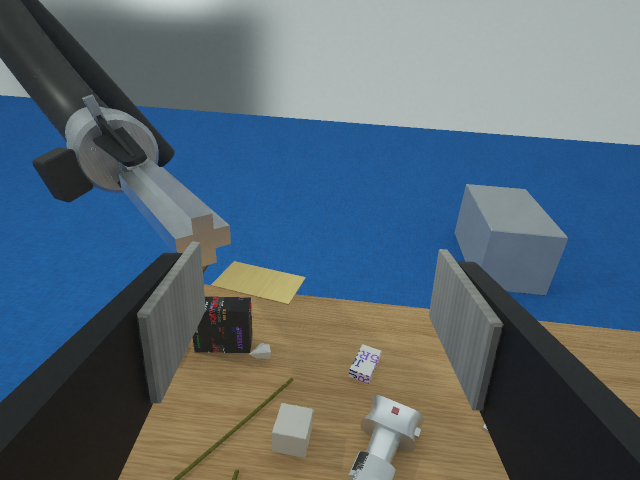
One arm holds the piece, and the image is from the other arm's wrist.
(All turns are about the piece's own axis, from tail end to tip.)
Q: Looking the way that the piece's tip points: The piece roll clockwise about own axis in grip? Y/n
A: No

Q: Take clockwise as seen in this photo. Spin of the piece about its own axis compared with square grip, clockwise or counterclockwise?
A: Clockwise
